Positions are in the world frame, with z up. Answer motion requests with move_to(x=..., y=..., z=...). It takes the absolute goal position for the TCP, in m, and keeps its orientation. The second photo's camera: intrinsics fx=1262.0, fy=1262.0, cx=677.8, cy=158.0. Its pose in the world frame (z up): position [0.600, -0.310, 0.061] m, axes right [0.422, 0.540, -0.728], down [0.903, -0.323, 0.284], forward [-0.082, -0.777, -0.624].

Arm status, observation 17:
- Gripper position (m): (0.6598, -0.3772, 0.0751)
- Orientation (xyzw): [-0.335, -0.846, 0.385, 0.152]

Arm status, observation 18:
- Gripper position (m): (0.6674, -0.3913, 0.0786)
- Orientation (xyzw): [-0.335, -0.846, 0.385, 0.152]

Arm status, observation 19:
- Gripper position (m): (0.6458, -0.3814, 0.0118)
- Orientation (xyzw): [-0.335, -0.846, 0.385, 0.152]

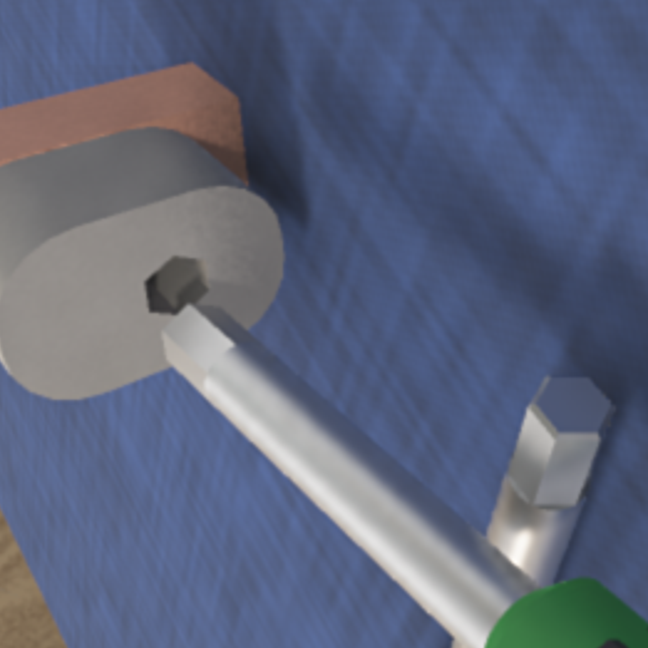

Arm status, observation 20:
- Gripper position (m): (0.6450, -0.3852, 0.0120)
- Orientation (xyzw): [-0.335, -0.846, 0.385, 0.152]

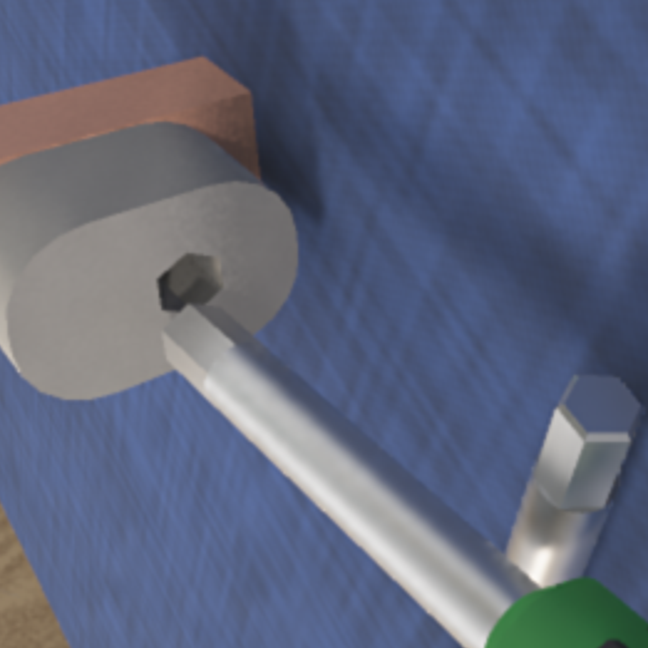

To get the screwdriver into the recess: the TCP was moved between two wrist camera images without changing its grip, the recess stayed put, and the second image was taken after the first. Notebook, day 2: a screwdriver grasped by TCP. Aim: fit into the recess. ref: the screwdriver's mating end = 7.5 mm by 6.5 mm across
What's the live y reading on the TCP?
-0.3852 m

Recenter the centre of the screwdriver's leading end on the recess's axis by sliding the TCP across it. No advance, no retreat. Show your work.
Now at (0.6450, -0.3852, 0.0120)
Move by (-0.0014, 0.0013, -0.0027)
x: 0.6450 - 0.0014 = 0.6436
y: -0.3852 + 0.0013 = -0.3839
z: 0.0120 - 0.0027 = 0.0093
So: move_to(x=0.6436, y=-0.3839, z=0.0093)
